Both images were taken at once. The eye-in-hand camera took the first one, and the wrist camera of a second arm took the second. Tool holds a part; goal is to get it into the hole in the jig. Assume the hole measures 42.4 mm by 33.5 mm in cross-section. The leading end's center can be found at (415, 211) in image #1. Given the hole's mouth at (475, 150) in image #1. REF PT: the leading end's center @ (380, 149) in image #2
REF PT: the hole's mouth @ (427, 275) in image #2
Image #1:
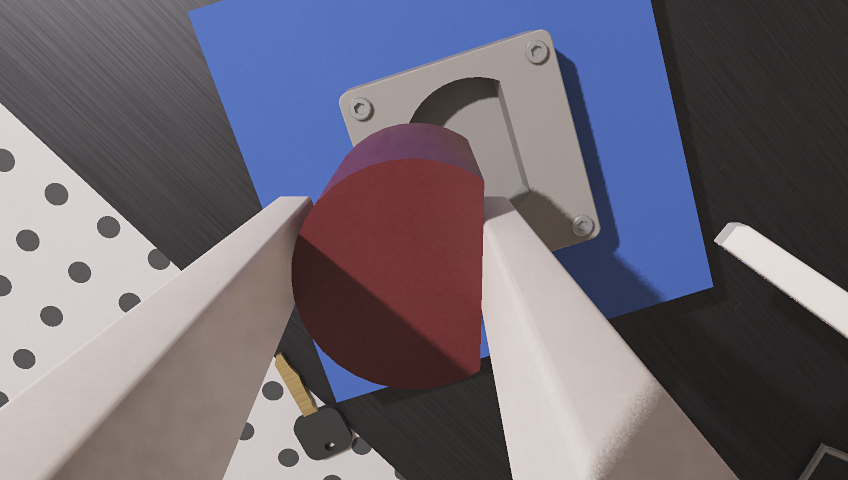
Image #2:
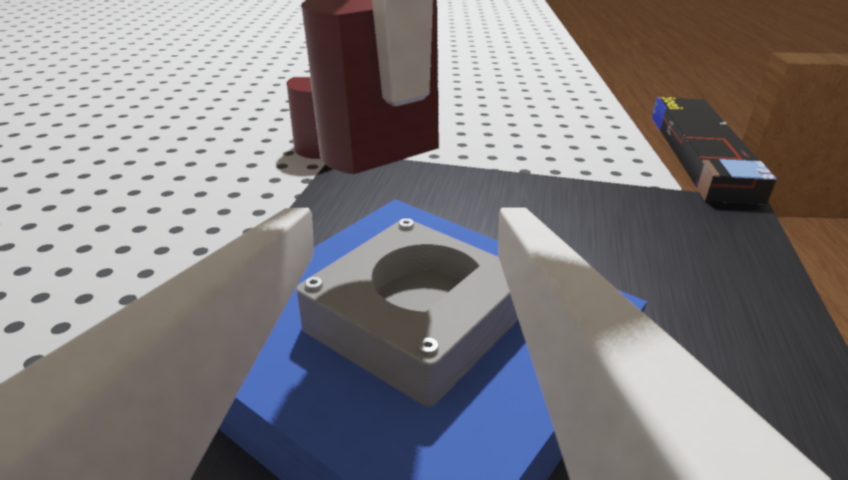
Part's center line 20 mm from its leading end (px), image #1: (414, 234)
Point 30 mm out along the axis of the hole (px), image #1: (488, 167)
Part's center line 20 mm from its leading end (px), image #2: (376, 93)
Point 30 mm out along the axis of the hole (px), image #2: (429, 206)
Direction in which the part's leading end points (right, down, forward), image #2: [0.02, 0.85, 0.53]
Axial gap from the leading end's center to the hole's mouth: 45.9 mm
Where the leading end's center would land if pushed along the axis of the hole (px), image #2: (383, 257)
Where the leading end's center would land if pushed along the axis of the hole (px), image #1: (410, 177)

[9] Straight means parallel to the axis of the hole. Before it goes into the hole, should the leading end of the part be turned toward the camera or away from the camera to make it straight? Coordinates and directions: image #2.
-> away

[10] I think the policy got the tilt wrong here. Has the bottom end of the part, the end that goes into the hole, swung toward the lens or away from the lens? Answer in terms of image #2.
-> toward

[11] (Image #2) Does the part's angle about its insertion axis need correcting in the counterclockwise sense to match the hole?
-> Yes.

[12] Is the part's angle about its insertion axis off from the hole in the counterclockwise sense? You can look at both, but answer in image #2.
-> No.

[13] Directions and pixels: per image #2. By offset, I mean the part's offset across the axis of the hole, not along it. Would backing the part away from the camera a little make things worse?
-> Yes

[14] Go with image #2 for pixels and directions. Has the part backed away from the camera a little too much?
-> Yes

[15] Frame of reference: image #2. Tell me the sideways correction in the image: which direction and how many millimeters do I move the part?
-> Right, 17.0 mm

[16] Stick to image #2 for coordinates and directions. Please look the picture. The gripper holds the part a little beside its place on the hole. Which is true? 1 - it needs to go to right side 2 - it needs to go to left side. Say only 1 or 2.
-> 1

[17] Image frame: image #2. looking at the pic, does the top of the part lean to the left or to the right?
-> left

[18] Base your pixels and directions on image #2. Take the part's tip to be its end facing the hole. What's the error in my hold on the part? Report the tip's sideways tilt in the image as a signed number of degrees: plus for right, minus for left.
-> 2.2°

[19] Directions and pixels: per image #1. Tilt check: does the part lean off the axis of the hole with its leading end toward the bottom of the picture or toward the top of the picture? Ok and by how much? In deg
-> 1.0 degrees up

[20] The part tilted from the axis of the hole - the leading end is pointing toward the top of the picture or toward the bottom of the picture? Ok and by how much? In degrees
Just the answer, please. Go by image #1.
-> 1.0 degrees up
